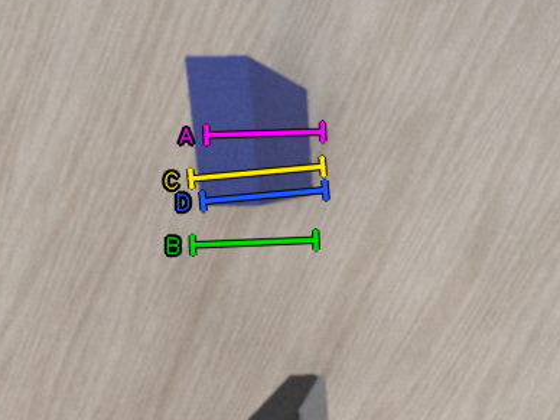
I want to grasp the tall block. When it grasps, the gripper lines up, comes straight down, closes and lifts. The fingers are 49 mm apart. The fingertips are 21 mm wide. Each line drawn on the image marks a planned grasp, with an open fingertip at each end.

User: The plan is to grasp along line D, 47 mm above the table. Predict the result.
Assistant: It's held firmly, and lifts cleanly.
